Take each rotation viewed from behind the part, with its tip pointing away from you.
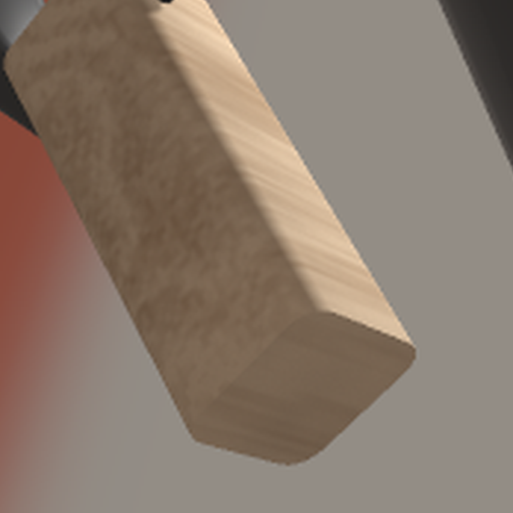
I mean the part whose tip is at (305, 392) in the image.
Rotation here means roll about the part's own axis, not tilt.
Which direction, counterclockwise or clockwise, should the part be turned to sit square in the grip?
Clockwise
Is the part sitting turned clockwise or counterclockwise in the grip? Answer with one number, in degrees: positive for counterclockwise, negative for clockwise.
+18
